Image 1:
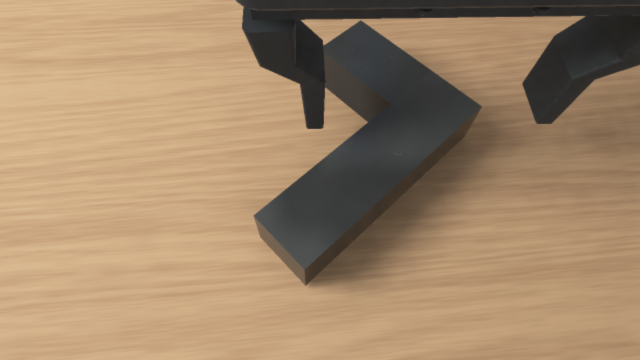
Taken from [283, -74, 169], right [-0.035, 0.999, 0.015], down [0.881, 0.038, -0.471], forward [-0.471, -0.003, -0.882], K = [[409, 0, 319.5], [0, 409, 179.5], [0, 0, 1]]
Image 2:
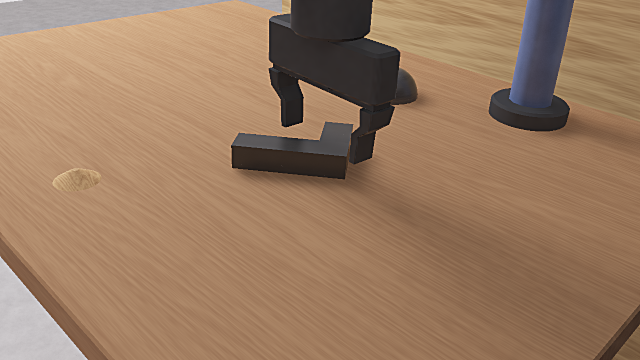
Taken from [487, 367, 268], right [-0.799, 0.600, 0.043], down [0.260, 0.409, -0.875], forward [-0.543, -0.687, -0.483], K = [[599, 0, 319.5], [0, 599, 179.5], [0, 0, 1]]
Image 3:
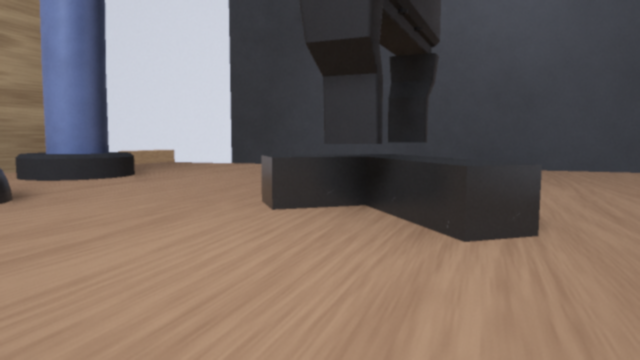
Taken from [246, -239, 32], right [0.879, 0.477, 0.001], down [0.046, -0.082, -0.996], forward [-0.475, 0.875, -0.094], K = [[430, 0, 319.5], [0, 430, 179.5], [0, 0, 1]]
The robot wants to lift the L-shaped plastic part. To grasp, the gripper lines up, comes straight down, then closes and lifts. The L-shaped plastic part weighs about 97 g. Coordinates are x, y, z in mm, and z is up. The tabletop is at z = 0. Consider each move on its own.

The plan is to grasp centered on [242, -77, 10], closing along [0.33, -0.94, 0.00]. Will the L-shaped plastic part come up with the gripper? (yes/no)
no

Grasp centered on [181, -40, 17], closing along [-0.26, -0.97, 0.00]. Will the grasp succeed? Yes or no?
Yes

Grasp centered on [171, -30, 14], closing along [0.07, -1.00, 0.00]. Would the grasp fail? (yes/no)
no

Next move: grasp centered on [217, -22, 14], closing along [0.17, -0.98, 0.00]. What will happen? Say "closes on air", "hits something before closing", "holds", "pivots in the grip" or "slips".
hits something before closing
